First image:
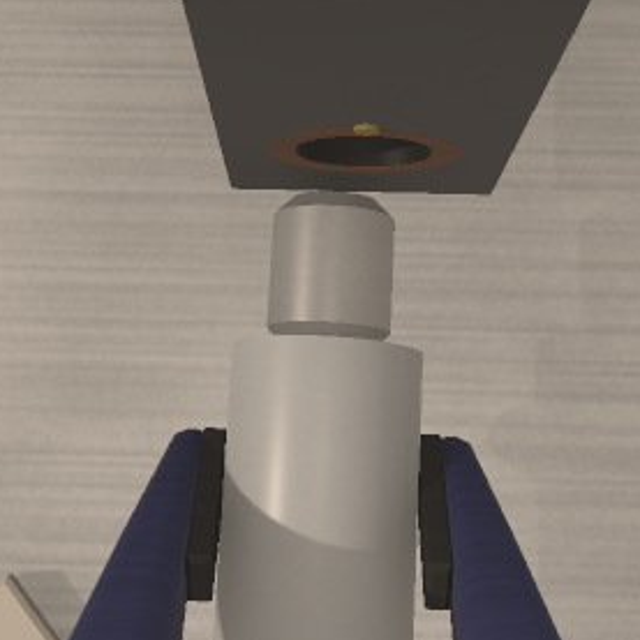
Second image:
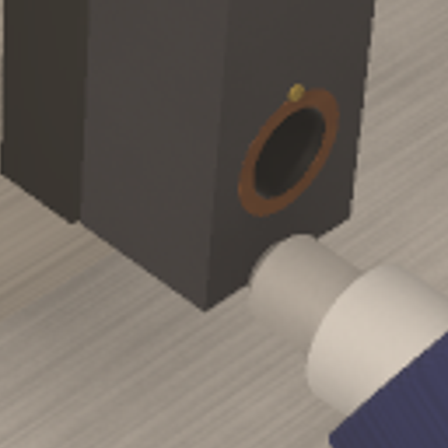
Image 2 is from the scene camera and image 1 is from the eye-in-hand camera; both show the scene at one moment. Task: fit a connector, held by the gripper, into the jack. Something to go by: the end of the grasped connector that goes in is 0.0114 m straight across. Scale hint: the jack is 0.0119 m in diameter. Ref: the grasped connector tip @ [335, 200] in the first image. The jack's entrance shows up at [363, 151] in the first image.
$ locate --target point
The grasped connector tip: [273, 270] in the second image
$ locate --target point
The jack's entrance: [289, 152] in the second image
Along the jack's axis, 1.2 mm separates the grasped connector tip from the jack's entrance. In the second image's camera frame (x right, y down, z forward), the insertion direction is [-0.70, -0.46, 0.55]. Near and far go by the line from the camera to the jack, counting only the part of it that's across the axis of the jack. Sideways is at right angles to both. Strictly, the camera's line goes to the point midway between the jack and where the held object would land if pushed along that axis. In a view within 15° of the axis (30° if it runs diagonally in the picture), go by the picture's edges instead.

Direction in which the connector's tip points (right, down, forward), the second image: [-0.68, -0.45, 0.58]
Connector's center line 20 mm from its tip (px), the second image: [400, 358]
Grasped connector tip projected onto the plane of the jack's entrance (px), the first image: [335, 188]
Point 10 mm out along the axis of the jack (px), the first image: [361, 268]
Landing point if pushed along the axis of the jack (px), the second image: [265, 264]
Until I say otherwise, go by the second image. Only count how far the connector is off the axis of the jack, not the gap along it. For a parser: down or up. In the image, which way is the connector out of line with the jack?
down
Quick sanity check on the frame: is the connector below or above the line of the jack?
Below
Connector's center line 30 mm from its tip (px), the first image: [318, 529]
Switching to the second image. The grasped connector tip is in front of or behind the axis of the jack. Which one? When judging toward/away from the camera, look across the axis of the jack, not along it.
Behind
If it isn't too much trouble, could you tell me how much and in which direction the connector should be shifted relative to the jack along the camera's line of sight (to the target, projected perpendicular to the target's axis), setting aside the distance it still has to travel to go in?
10 mm toward the camera
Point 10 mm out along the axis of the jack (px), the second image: [354, 196]
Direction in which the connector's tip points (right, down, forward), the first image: [0.06, -0.96, 0.28]
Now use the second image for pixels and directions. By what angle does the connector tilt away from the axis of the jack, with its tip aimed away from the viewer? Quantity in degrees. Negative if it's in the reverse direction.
2.4
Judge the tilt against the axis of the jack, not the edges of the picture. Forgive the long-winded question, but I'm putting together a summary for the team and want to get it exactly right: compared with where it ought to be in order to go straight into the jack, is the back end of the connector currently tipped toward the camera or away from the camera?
Toward
